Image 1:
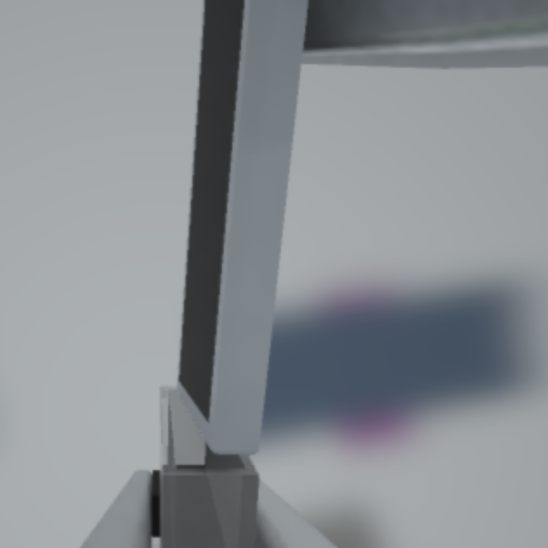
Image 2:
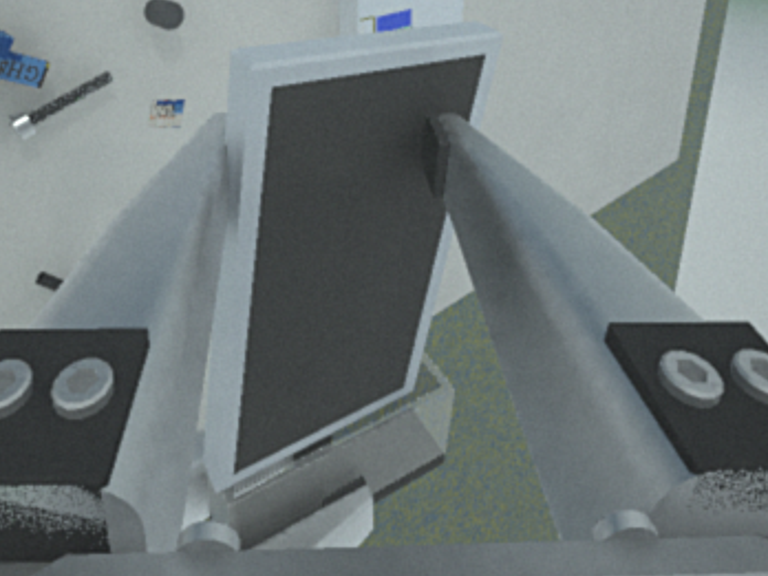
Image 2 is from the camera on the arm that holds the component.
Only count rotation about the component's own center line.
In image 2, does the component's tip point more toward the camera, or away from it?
Away
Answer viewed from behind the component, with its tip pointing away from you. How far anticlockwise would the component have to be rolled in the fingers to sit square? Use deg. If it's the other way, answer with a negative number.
-28.9
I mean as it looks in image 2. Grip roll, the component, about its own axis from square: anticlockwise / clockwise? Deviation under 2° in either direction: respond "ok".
Anticlockwise
